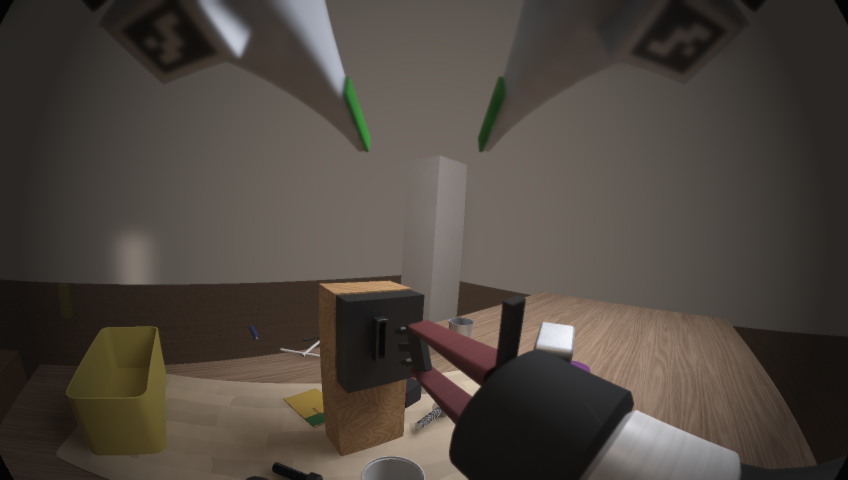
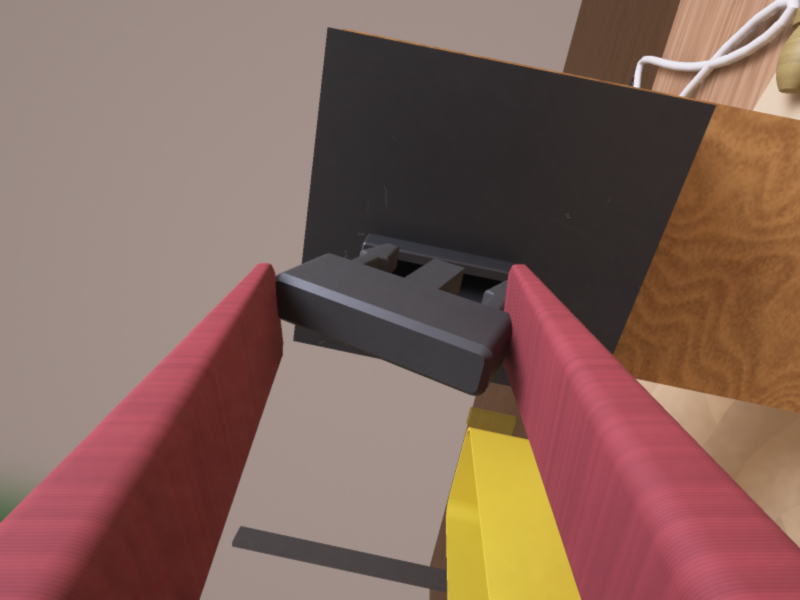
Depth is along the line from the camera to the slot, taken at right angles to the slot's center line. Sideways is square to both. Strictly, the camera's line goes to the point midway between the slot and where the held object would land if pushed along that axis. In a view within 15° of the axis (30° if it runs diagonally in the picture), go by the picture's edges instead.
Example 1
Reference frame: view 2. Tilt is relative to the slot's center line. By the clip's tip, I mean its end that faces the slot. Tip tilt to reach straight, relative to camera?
3° toward the camera.

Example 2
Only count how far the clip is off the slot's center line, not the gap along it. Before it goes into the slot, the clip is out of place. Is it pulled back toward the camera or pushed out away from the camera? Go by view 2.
Pulled back

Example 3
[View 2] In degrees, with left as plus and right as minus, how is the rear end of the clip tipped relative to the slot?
+20°

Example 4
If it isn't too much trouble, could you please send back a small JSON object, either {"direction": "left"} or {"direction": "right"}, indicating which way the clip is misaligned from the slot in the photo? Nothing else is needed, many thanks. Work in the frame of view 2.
{"direction": "right"}

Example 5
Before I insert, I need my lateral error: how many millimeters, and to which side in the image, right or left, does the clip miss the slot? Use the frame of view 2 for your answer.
2.0 mm, right

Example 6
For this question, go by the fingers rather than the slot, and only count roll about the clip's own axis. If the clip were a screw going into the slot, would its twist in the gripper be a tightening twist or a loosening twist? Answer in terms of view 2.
It would be a tightening twist of 10 degrees.

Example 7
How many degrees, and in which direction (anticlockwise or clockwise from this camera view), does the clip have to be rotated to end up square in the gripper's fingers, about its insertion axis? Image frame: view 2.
10°, anticlockwise
